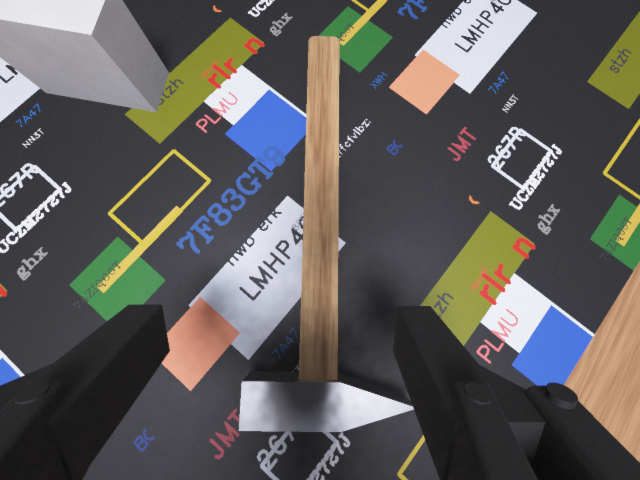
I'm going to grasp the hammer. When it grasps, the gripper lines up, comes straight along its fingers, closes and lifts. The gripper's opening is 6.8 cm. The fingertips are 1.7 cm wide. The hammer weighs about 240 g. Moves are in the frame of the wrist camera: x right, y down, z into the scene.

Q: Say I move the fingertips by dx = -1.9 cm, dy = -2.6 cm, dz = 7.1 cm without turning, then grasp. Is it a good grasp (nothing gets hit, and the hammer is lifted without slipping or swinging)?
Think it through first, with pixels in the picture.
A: Open fingertips: (199, 240) and (326, 241)
Their height above the table: 1.2 cm
Way in: a finger hits the hammer at (338, 261).
Answer: No.

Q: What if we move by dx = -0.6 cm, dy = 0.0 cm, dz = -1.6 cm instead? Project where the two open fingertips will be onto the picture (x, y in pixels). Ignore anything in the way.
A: (108, 348) and (387, 349)

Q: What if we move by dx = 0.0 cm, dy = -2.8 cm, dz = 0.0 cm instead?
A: (166, 233) and (395, 235)

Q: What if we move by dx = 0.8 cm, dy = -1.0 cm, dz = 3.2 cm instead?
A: (227, 280) and (395, 281)

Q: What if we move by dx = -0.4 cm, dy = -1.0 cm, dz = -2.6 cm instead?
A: (86, 315) and (409, 317)
